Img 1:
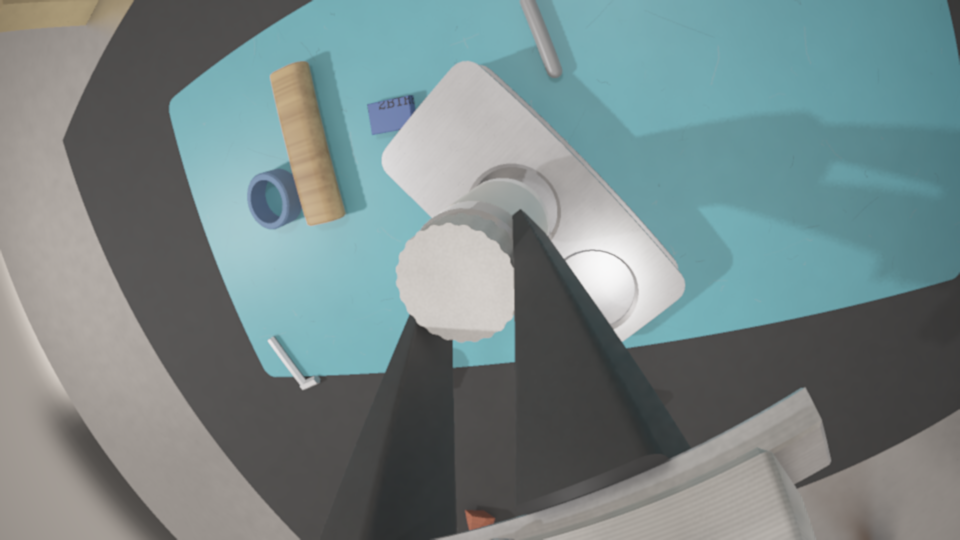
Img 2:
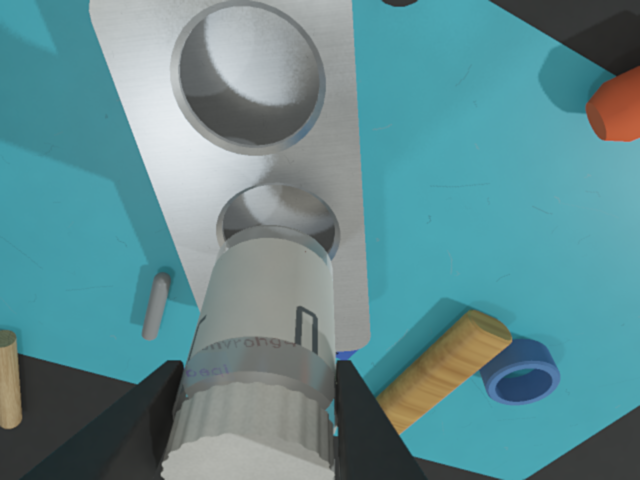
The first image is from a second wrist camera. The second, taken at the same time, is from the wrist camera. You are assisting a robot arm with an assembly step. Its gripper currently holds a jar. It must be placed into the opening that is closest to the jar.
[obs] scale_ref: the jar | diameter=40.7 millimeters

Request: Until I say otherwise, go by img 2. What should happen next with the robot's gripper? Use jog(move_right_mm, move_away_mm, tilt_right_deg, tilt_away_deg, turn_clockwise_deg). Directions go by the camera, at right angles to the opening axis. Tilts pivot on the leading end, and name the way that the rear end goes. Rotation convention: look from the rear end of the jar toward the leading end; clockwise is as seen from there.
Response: jog(0.0, 0.3, 0, 0, 0)
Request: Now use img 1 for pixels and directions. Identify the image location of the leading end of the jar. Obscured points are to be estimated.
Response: [504, 222]
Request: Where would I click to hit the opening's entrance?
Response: [512, 211]
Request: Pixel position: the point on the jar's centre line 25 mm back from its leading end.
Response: [492, 238]
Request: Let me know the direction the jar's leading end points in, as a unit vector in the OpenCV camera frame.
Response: [0.26, -0.36, 0.90]
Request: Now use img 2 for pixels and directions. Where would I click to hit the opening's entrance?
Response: [278, 236]
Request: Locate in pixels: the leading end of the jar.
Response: [274, 268]
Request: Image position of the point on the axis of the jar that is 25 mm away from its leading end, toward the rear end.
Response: [267, 322]
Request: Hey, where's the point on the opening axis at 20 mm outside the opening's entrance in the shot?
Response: [274, 271]
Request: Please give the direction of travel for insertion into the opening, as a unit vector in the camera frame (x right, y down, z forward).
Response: [0.00, -0.60, 0.80]
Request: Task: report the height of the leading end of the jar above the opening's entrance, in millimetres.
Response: 19
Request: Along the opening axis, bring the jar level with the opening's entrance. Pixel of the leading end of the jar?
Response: [278, 236]
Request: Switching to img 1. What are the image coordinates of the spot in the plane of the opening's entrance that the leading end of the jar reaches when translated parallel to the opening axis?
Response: [512, 211]
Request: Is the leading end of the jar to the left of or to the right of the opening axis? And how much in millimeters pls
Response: 0 mm
